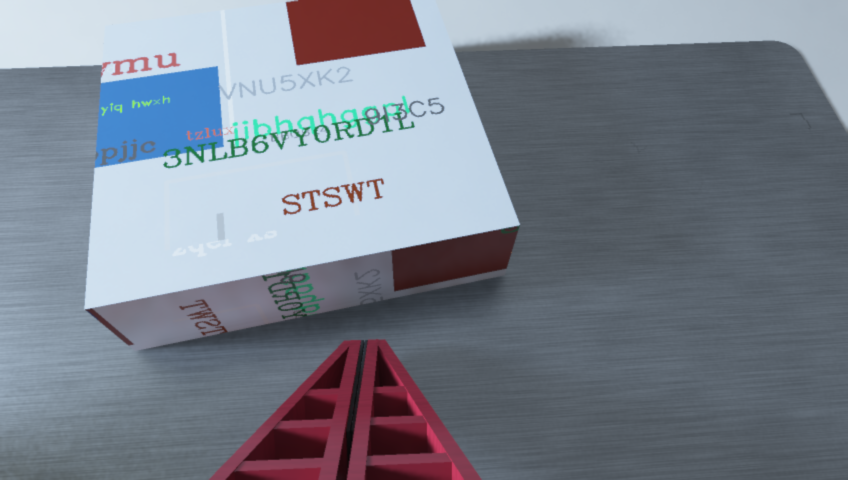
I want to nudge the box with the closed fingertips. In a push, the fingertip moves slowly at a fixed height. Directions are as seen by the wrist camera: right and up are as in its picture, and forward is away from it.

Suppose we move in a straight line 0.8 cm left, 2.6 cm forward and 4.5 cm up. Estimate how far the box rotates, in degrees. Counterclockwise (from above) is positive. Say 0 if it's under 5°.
9
